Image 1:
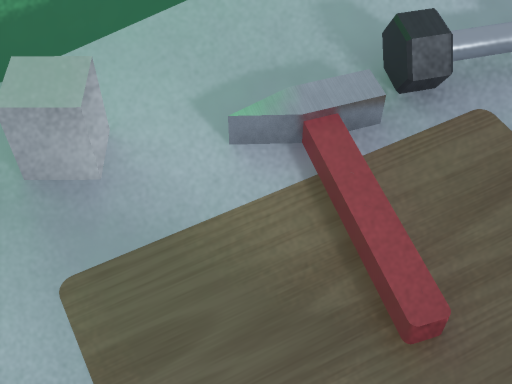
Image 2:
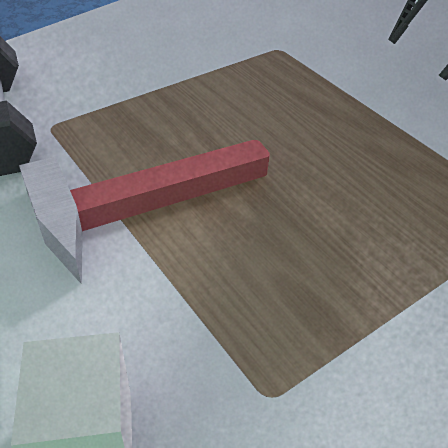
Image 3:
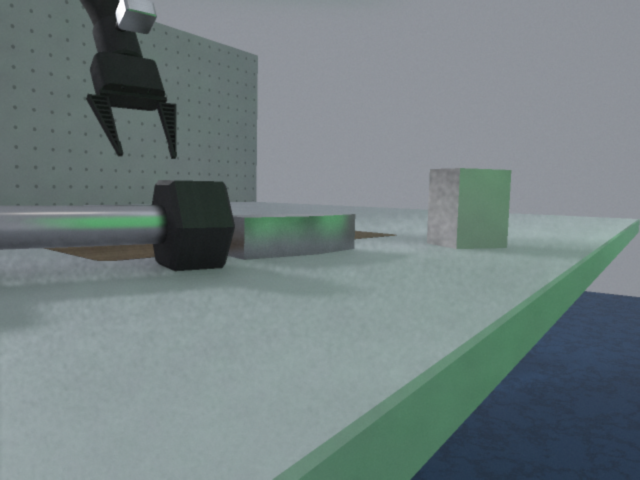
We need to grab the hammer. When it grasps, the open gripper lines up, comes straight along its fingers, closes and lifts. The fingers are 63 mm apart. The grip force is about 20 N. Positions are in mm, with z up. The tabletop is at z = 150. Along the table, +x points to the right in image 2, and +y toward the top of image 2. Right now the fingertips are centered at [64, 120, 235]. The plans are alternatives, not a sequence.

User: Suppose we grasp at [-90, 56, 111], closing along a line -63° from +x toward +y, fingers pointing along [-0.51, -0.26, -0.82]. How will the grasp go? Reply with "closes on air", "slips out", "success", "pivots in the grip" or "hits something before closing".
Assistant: hits something before closing

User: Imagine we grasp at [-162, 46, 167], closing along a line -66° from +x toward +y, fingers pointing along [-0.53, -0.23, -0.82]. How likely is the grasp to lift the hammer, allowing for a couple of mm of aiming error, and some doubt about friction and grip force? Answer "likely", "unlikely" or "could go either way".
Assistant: unlikely
